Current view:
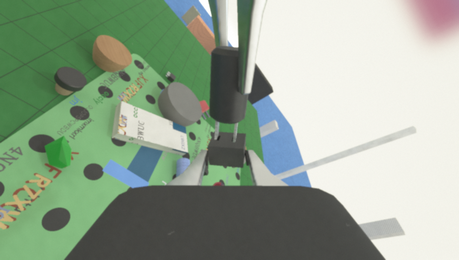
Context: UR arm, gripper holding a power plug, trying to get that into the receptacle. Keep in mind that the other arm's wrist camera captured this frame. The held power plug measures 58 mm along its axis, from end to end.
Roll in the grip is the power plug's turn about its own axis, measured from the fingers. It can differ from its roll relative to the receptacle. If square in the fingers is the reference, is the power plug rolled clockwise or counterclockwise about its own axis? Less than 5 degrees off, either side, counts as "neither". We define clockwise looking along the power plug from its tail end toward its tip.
Clockwise
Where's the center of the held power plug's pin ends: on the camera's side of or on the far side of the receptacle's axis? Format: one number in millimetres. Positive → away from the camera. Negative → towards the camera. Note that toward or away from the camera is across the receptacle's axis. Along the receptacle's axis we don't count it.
-18.0
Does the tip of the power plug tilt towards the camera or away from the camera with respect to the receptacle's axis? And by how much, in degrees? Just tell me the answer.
0 degrees
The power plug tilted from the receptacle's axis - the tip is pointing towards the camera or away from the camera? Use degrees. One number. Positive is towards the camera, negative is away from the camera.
0
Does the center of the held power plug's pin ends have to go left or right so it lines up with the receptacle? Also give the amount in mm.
Right, 0.4 mm
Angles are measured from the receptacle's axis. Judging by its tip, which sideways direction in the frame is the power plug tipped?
Left
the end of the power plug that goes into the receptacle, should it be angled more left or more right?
right
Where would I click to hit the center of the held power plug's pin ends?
(225, 139)
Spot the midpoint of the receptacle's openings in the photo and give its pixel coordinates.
(225, 138)
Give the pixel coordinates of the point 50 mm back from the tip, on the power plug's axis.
(231, 63)
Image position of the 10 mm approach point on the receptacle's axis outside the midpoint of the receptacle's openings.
(225, 127)
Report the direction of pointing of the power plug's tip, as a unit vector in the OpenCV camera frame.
[-0.08, 0.87, 0.48]
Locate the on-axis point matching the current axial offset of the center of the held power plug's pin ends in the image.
(225, 126)
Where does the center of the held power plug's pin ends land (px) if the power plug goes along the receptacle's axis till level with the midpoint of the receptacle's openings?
(225, 151)
